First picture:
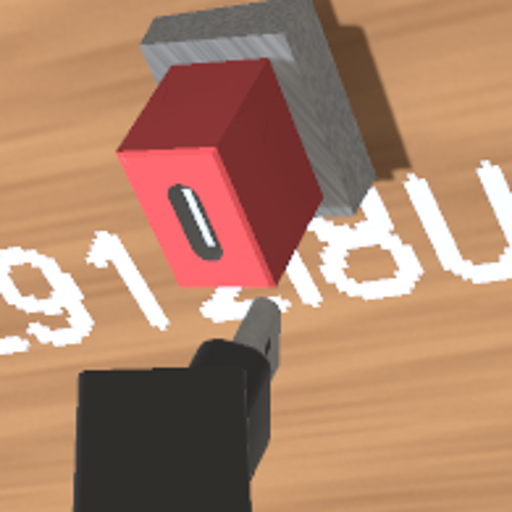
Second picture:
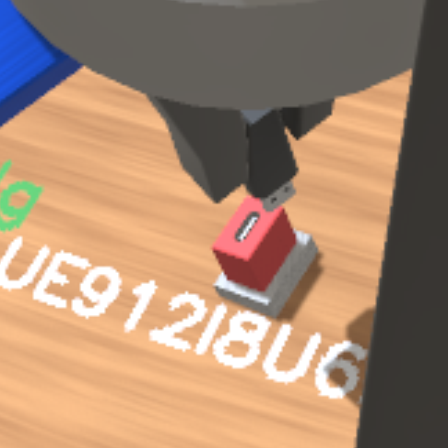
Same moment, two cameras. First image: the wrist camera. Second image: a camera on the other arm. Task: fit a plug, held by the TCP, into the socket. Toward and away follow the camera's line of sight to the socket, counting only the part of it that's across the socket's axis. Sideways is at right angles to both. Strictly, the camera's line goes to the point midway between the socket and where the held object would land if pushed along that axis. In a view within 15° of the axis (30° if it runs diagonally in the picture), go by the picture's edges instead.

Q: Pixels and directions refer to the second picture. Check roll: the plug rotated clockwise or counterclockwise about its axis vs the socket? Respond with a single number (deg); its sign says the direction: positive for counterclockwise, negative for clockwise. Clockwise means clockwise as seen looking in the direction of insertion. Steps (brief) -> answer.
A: Across its tip, its midline runs from [265, 212] to [294, 190]
Matched to the socket, that would run from [270, 215] to [289, 187]
So it's rolled about 20° clockwise
Final answer: -20

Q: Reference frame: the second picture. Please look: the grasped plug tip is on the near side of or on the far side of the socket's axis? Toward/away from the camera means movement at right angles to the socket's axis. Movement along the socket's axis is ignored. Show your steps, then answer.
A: The second picture: tip at [280, 201], socket at [247, 226]
The first picture: tip at [266, 332], socket at [195, 223]
Let g be the gap along the axis, d the offset away from the second picture's camera, and s the offset to the right in the second picture
s ≈ 9.0 mm
In the second picture it looks 2.0 mm out along the axis: 0.66 g + 0.75 d - 0.02 s = 2.0
In the first picture it looks 9.5 mm across the axis (right is positive): -1.0 d - 0.06 s = 9.5
Solving: g = 14.7 mm, d = -10.0 mm
Final answer: Near side

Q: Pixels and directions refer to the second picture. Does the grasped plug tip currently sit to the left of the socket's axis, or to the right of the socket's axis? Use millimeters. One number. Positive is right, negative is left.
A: 9.0
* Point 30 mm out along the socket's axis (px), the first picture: [54, 466]
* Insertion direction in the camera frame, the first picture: [0.37, -0.73, 0.58]
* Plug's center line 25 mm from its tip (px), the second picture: [252, 124]
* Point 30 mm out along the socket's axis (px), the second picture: [207, 141]
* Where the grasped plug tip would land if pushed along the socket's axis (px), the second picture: [297, 241]
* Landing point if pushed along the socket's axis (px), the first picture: [327, 215]

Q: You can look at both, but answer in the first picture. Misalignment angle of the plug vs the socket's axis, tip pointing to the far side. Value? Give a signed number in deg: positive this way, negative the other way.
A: 2

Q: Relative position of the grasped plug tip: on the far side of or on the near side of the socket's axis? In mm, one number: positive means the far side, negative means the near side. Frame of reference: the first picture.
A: -9.2
